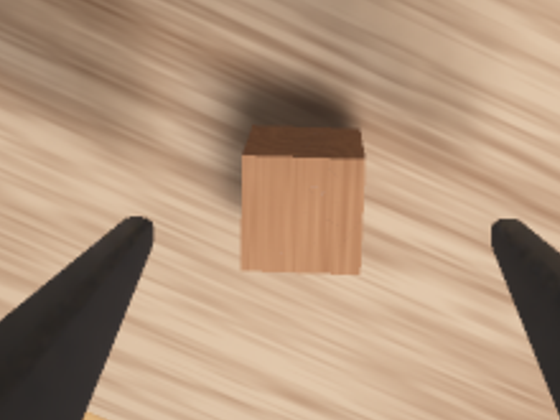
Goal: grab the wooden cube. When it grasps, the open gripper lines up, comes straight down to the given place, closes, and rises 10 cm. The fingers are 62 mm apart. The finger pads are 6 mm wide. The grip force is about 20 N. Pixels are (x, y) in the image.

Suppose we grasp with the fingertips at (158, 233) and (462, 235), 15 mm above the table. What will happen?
It's held firmly, and lifts cleanly.
